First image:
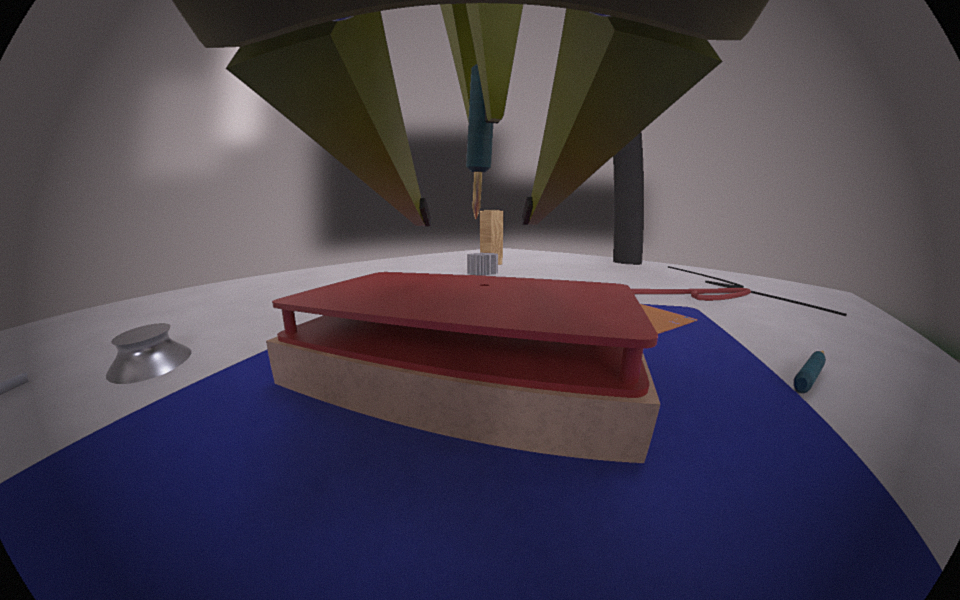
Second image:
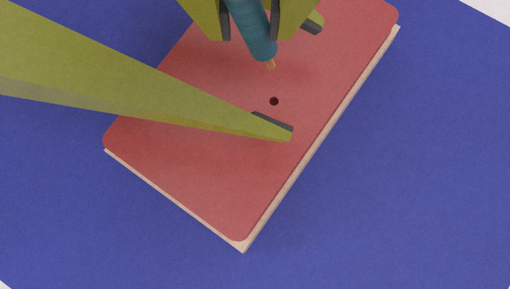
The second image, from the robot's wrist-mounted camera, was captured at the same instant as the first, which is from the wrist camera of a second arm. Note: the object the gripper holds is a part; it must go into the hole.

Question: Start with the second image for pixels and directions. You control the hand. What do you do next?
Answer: Swing the part's tail end 9° to the right, pivoting on its tip. Shift the part 3.4 mm nearer to the camera. Then guide it straight in.
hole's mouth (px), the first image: (484, 285)
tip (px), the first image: (475, 219)
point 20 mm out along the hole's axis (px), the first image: (484, 234)
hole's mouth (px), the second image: (273, 101)
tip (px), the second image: (273, 70)
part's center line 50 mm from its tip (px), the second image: (244, 3)
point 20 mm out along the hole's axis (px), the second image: (273, 84)
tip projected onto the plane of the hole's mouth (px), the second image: (273, 93)
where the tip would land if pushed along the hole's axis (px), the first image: (476, 285)
